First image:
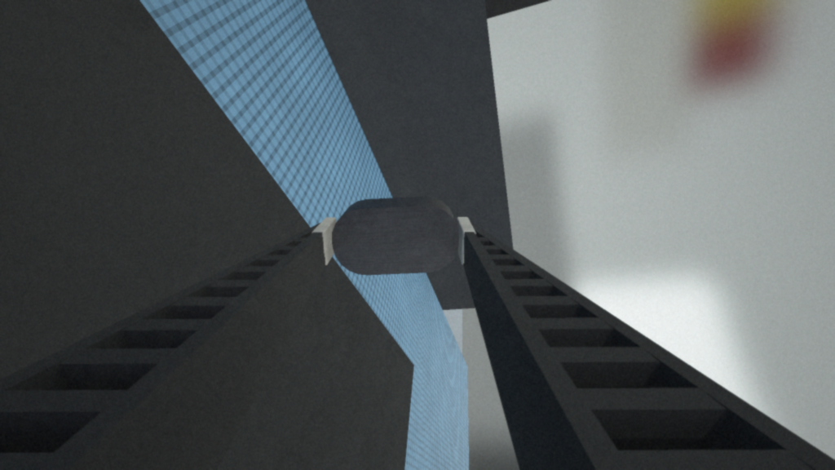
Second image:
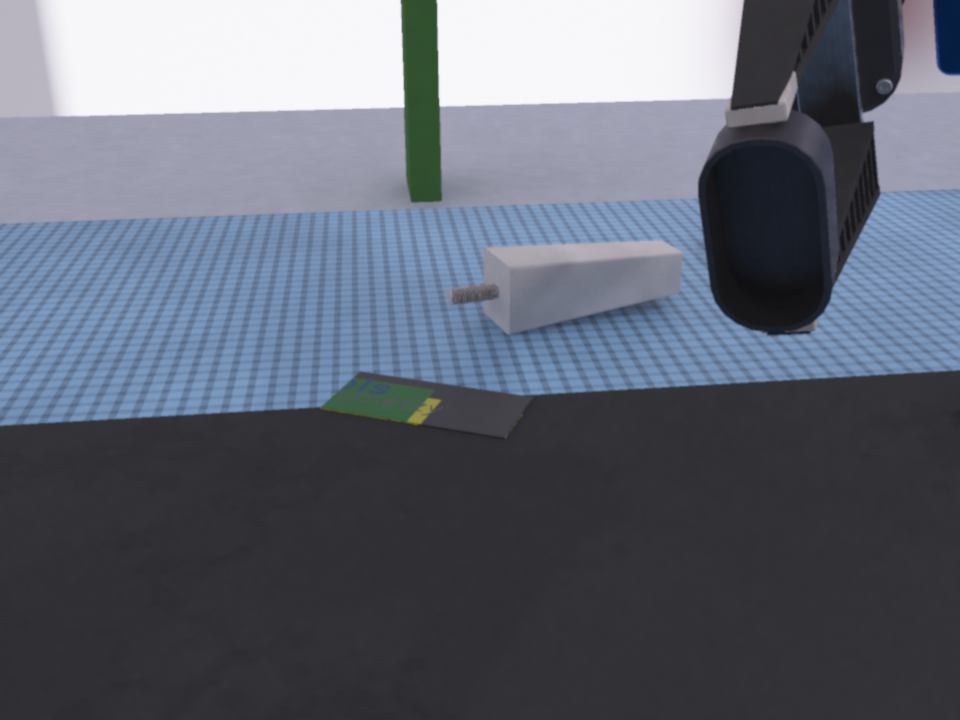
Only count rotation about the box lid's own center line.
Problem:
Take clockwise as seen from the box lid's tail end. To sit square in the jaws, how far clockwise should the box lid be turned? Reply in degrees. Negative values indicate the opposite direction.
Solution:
3
